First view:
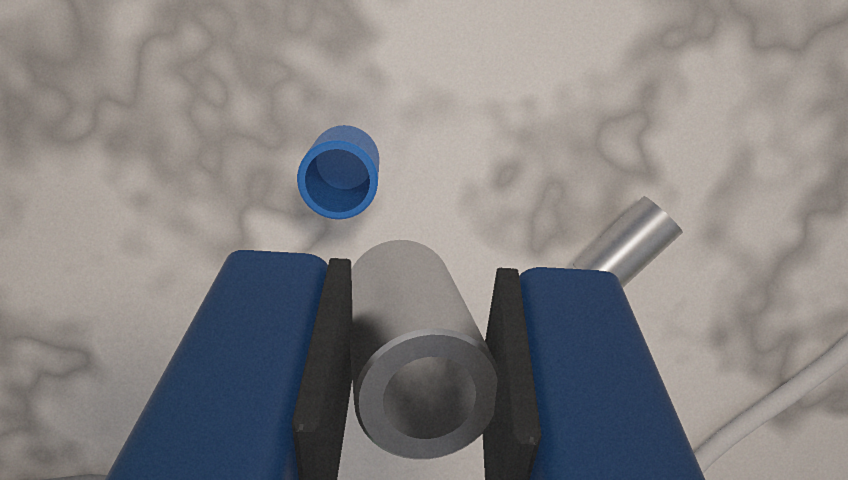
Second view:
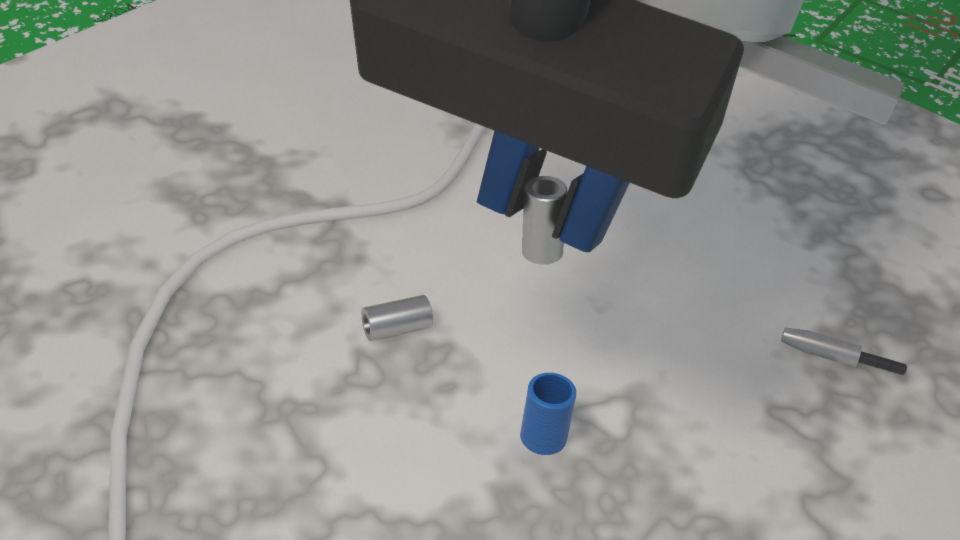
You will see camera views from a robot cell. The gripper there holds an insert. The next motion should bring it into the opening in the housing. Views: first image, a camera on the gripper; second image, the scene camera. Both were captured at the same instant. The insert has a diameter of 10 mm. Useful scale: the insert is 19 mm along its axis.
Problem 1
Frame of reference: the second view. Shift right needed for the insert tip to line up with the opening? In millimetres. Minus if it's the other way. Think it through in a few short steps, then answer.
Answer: Tip at (542, 251), opening at (552, 389)
Gap along the axis ≈ 43.2 mm
Pushed straight in, it lands at (522, 374)
Its miss has a component of 31.9 px left
Scale that way ≈ 3.8 px/mm
Offset = 31.9 / 3.8 = 8.4 mm
Final answer: 8.4
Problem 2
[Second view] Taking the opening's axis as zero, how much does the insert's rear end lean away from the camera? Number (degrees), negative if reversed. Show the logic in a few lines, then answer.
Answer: Tip at (542, 251)
10 mm back along its center line: (544, 218)
If it were straight, that would be at (547, 219)
The difference has a component of 0.8 px farther from the camera
At about 2.66 px/mm, that's 0.8 / 2.66 = 0.3 mm
Its rear end leans asin(0.3 / 10) = 2° that way, so its tip points closer to the camera
Final answer: 2
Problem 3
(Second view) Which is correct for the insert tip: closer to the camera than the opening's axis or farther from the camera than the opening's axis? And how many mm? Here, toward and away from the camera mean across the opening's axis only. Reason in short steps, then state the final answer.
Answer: The second view: tip at (542, 251), opening at (552, 389)
The first view: tip at (399, 289), opening at (337, 181)
Let g be the gap along the axis, d the offset away from the second view's camera, and s the offset to the right in the second view
s ≈ -8.4 mm
In the second view it looks 32.0 mm out along the axis: 0.68 g + 0.73 d + 0.01 s = 32.0
In the first view it looks 8.9 mm across the axis (right is positive): 0.59 d - 0.8 s = 8.9
Solving: g = 43.2 mm, d = 3.7 mm
Final answer: 3.7 mm farther
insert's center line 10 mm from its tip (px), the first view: (412, 337)
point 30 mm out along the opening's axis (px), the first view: (317, 237)
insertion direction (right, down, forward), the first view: [-0.06, -0.30, 0.95]
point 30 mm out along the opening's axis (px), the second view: (568, 306)
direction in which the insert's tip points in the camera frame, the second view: [0.00, 0.78, 0.63]
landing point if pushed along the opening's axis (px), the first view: (394, 188)
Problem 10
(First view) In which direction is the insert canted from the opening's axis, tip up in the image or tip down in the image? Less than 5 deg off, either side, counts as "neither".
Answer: neither
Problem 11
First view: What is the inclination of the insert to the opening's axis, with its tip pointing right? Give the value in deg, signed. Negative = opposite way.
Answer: -5
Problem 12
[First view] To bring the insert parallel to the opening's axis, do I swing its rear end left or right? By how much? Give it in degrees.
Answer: 5 deg left
